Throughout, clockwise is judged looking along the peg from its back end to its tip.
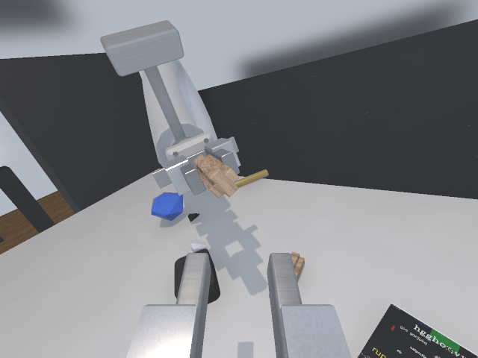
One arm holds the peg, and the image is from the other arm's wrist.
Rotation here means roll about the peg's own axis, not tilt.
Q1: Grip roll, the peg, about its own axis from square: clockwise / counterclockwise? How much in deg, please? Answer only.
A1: 20.8° clockwise
